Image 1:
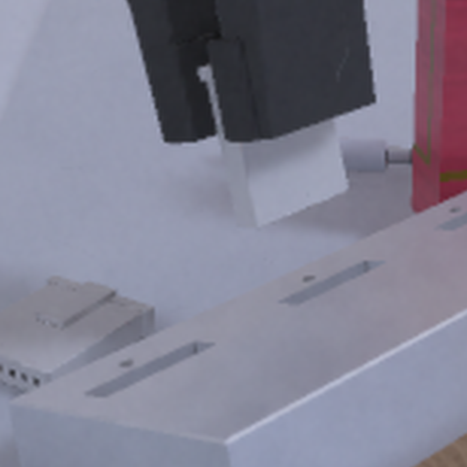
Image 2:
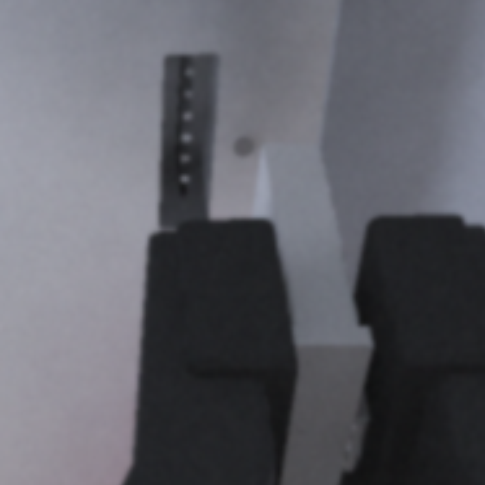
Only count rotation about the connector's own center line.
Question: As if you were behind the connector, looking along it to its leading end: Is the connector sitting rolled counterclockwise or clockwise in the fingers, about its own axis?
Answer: clockwise

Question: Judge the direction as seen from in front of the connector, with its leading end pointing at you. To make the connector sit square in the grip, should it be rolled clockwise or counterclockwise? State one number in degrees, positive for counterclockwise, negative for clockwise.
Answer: -2
